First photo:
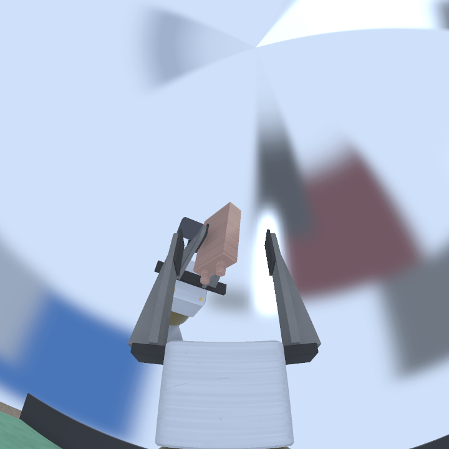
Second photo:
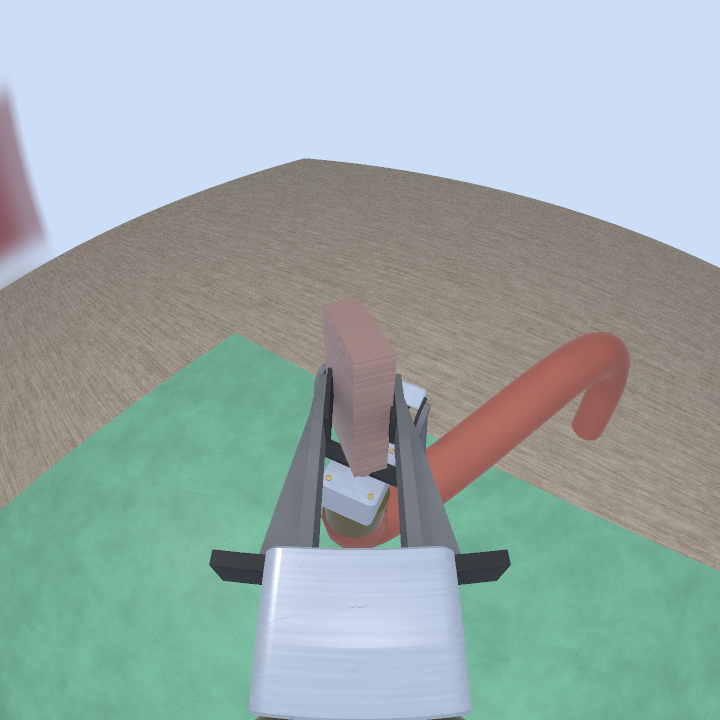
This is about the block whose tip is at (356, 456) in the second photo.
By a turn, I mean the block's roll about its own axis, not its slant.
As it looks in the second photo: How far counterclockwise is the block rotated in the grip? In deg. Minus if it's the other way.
19

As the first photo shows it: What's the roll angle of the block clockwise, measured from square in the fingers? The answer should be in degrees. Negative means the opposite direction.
19

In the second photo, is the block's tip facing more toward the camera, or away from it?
away

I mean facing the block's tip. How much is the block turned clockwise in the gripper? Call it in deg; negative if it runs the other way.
19

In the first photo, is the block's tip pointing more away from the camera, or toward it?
toward

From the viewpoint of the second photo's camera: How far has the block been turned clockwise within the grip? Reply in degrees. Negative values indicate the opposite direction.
-19
